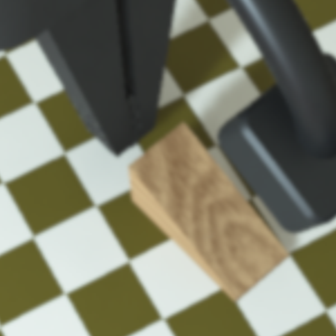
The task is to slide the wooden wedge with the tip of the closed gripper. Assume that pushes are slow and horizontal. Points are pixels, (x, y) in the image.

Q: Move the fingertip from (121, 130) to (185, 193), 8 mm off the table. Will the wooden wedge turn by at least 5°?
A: No
